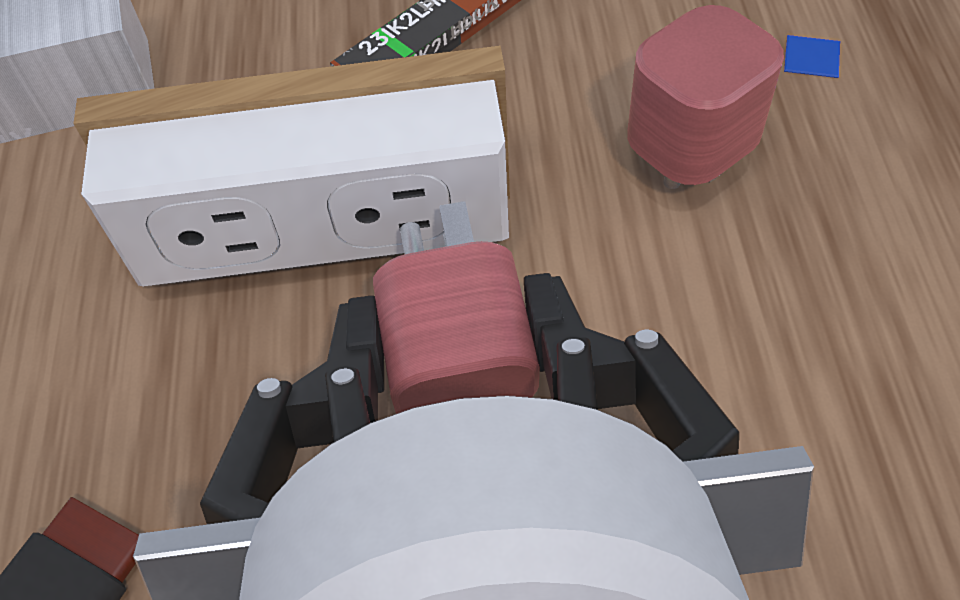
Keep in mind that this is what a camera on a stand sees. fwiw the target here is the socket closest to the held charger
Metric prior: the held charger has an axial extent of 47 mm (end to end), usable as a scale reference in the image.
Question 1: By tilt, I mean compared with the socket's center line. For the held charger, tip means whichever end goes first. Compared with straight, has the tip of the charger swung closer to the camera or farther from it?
closer

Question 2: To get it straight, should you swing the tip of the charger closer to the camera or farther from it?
farther

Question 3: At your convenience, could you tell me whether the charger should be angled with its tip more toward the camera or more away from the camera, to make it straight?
Away

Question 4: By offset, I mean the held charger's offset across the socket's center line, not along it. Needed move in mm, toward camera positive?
-1 mm

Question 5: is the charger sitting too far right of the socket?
yes

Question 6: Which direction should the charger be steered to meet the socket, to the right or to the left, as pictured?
It should be steered to the left.

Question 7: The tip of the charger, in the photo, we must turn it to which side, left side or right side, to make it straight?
right

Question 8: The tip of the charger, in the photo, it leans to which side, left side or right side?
left
